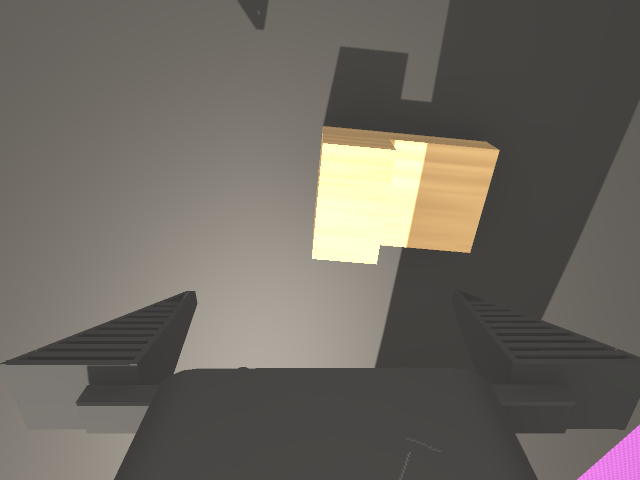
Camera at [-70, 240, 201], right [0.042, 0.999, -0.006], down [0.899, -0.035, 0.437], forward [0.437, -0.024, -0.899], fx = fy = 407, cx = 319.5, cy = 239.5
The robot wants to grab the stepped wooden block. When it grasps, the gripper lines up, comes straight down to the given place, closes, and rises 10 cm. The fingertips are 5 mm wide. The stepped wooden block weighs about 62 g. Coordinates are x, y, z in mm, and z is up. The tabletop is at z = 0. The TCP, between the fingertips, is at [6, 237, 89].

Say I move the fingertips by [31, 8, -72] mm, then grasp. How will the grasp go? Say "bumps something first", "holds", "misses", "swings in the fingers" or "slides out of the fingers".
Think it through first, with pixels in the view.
Open fingertips: [259, 268] and [421, 267]
Their height above the table: 17 mm
Way in: clear.
Between the pads: nothing. They close 9 mm to the side of it.
Answer: misses
